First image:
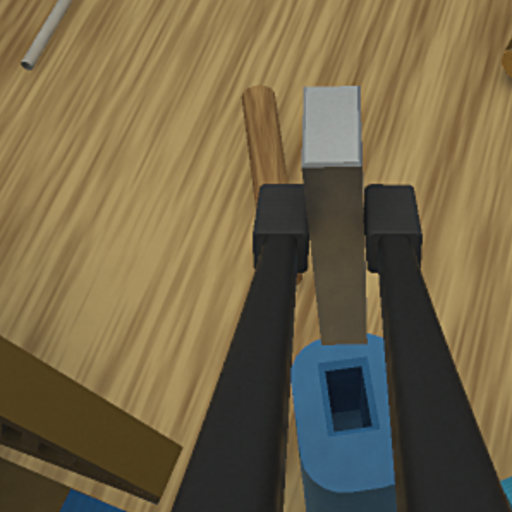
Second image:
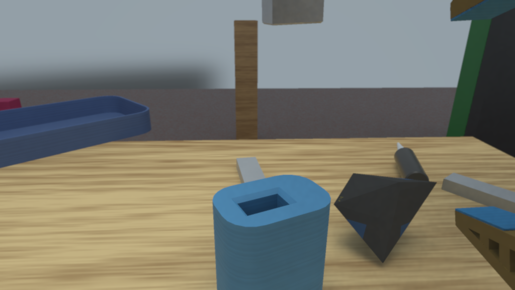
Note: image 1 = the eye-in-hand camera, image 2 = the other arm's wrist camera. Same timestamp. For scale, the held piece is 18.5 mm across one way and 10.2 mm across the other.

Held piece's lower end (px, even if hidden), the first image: (344, 310)
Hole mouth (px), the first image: (348, 395)
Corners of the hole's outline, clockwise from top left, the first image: (324, 368), (361, 363), (372, 424), (333, 429)
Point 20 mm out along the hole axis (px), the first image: (348, 366)
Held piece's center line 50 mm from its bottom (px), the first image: (334, 169)
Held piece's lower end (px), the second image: (292, 23)
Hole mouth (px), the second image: (263, 200)
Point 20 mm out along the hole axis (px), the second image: (264, 156)
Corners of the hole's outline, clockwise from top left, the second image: (237, 199), (277, 189), (290, 201), (248, 212)
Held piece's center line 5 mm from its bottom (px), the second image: (292, 8)
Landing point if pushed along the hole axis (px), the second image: (285, 198)
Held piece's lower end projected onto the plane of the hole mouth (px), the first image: (343, 425)
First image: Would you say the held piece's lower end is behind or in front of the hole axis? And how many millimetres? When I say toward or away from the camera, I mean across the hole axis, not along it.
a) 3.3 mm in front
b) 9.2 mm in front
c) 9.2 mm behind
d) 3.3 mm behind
b
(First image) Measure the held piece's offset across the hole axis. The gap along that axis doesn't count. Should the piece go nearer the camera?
No
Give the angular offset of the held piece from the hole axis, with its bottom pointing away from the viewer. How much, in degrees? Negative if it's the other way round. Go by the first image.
-2
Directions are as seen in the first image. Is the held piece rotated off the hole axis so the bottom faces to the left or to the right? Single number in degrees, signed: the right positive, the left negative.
2
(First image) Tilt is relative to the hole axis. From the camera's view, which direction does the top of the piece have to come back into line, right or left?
Right
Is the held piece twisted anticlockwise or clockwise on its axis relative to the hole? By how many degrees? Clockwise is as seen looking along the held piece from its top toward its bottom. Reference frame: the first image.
Clockwise, 8°
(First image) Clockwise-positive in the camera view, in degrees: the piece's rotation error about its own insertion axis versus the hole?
8°
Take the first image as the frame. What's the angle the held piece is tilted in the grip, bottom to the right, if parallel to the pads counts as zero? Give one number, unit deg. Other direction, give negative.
3
